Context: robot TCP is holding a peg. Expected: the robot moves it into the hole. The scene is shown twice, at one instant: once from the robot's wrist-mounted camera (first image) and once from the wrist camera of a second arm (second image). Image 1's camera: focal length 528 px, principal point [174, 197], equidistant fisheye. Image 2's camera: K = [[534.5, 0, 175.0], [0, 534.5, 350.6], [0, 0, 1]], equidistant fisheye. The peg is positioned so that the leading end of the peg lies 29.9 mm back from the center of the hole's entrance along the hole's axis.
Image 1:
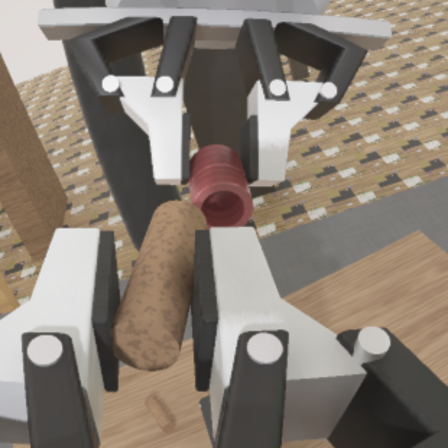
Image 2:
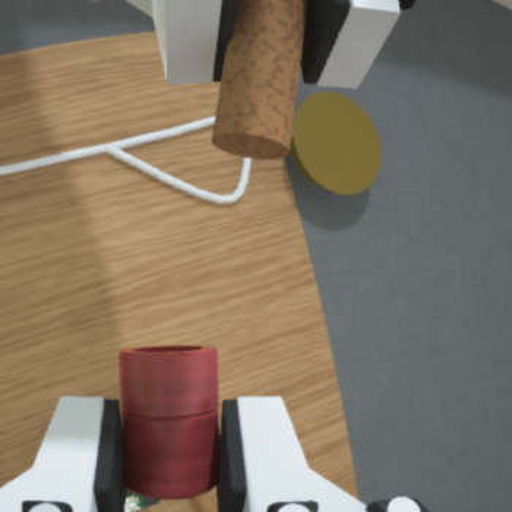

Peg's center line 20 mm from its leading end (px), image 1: [160, 287]
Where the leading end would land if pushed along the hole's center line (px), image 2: [257, 355]
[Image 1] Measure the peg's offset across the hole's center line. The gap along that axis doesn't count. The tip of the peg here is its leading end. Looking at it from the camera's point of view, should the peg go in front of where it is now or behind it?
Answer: behind
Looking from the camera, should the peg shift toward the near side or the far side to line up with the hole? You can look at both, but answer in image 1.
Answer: Far side
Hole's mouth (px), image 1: [222, 209]
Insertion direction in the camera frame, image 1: [-0.02, -0.51, 0.86]
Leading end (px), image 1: [179, 224]
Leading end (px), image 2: [250, 147]
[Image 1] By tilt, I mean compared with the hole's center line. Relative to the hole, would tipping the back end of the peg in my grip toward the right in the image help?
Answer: Yes
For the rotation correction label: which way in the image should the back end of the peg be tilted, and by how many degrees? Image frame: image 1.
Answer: Right, 11°
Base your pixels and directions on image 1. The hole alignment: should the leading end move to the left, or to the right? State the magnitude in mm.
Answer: 10.4 mm right
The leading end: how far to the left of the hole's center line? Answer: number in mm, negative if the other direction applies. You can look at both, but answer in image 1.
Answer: +10.4
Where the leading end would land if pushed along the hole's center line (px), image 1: [175, 158]
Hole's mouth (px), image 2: [167, 349]
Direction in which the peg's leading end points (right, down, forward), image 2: [-0.16, 0.98, 0.08]
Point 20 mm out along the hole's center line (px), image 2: [164, 230]
